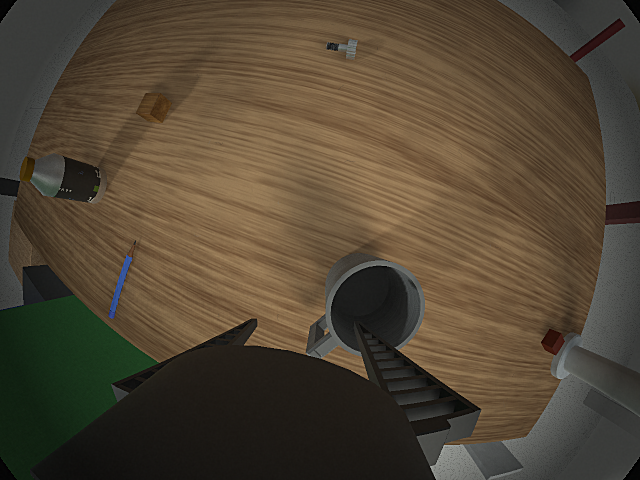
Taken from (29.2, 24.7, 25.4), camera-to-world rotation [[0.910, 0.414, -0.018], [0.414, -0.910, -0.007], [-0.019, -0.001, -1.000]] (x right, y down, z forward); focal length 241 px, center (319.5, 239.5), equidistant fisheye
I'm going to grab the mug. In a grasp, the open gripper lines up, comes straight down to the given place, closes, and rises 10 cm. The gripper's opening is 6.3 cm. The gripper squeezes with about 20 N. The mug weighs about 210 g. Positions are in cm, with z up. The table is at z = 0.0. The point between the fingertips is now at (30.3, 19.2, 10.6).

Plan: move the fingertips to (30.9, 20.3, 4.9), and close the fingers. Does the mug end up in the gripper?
Yes

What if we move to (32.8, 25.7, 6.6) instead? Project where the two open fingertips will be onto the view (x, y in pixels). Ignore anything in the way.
(331, 247) and (408, 247)

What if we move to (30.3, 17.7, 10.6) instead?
(249, 340) and (343, 344)
